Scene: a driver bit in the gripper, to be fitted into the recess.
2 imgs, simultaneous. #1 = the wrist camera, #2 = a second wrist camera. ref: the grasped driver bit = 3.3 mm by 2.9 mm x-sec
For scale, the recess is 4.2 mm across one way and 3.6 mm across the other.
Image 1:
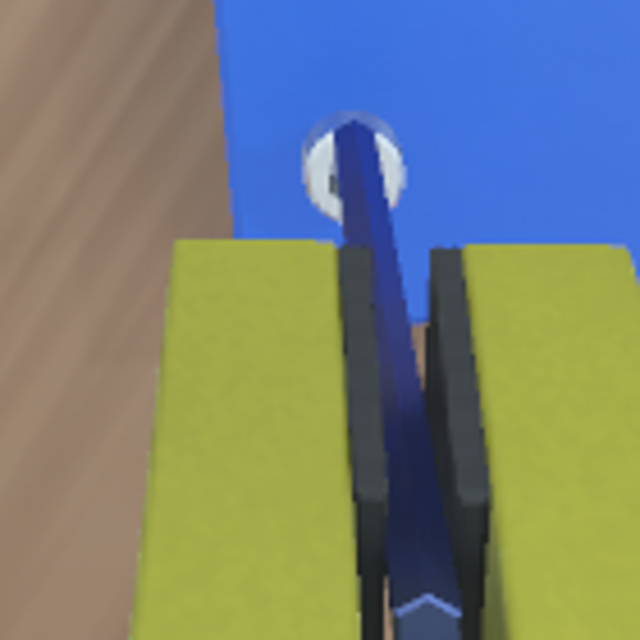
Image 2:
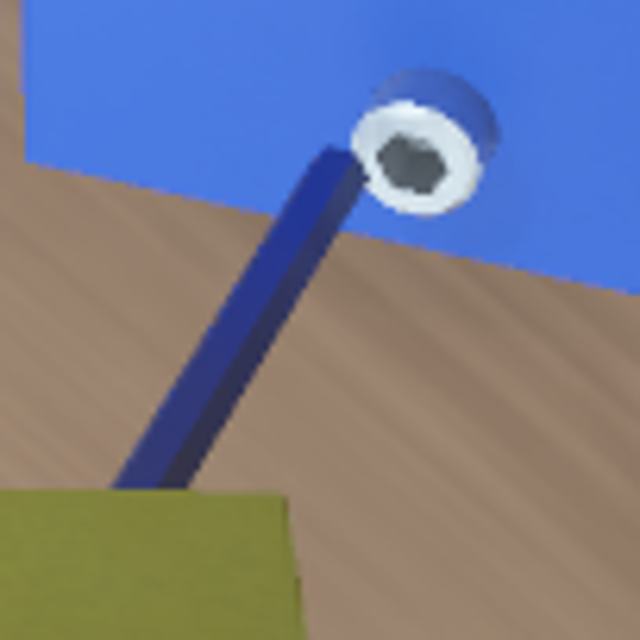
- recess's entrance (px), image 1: (354, 178)
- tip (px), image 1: (354, 141)
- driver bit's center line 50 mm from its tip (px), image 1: (406, 486)
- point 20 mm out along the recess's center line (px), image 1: (372, 297)
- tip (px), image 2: (340, 169)
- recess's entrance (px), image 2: (412, 164)
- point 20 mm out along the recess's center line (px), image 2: (293, 388)
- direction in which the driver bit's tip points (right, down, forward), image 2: [0.43, -0.55, 0.72]
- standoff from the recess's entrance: 2 mm
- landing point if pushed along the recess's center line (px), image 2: (351, 150)
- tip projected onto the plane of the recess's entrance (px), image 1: (352, 132)
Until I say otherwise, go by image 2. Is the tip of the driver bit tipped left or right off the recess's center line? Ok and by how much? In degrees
right, 1.2°
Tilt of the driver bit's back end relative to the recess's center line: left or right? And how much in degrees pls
left, 1.2°
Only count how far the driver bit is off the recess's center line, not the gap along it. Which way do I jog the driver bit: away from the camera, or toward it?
toward
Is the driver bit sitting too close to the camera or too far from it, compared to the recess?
Too far
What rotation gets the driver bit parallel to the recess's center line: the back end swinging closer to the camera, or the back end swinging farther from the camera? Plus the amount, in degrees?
closer, 0.5°
